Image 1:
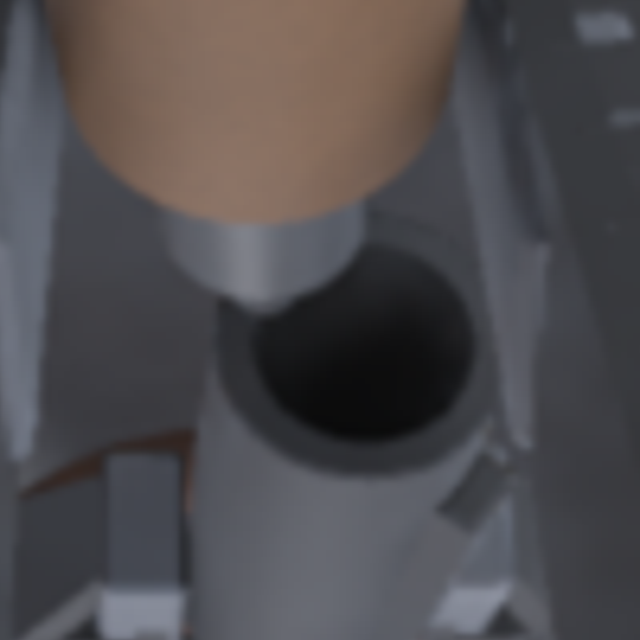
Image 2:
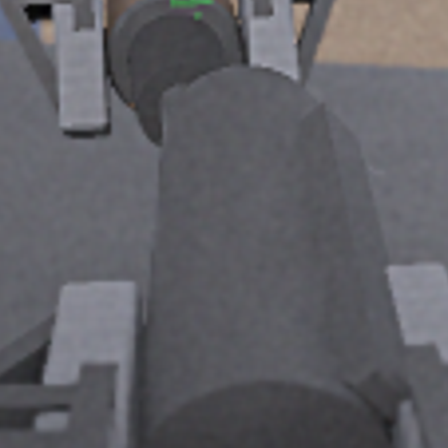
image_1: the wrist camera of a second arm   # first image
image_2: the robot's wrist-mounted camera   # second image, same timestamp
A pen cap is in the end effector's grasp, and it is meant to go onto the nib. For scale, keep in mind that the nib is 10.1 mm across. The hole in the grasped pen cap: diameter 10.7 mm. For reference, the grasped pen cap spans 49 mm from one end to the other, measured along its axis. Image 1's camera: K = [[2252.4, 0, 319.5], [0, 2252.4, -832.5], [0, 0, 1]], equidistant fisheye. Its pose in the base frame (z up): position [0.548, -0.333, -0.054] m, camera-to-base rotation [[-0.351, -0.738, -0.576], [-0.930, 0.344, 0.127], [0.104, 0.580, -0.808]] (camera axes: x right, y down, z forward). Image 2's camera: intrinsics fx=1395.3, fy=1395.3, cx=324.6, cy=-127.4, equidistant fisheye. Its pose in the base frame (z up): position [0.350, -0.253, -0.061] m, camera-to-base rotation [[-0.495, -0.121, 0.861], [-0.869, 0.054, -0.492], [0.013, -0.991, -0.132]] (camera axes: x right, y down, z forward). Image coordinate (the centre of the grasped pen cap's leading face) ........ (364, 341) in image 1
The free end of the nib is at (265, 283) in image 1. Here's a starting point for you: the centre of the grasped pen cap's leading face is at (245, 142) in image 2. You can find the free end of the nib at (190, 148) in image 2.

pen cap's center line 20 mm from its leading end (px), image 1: (326, 463)
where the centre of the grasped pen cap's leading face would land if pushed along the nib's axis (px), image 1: (365, 313)
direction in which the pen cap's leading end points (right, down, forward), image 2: [-0.08, -0.21, 0.98]

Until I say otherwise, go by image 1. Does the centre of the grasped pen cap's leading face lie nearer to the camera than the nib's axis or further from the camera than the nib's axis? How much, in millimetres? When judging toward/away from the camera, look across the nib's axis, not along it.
1.5 mm nearer
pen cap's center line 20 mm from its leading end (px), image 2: (251, 249)
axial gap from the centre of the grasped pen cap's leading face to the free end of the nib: 3.8 mm
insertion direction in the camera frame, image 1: [0.01, -0.77, -0.64]

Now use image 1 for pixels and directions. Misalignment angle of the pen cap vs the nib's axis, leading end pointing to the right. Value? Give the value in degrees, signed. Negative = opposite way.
5

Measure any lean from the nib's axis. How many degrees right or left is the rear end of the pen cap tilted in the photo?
5° left.
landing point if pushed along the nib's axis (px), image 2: (241, 125)
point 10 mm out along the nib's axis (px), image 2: (199, 195)

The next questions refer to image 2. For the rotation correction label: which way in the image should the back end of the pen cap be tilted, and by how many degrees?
Right, 5°
